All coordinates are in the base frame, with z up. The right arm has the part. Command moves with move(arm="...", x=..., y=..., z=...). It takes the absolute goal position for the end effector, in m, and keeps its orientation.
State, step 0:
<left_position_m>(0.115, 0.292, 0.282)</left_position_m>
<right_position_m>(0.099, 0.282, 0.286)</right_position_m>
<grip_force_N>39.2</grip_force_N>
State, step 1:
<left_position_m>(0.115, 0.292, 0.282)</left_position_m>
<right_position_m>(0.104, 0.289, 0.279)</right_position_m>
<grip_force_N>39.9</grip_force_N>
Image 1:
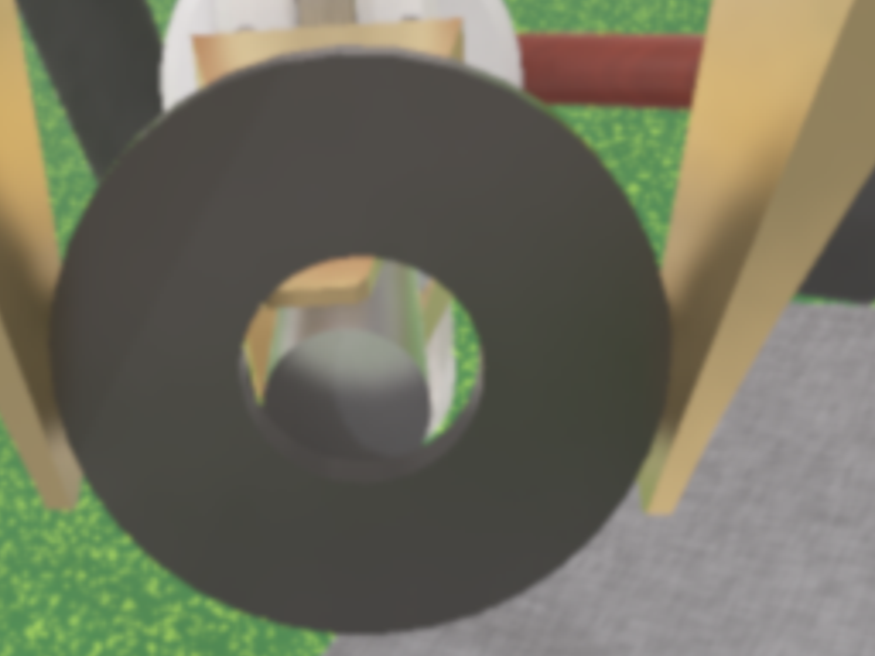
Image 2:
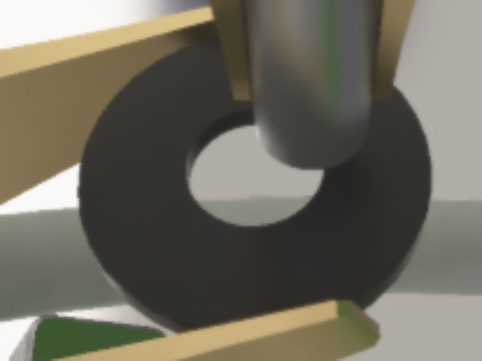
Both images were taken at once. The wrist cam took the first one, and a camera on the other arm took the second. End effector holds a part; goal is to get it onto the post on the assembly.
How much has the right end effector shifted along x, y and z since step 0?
(0.005, 0.007, -0.007)

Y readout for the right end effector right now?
0.289
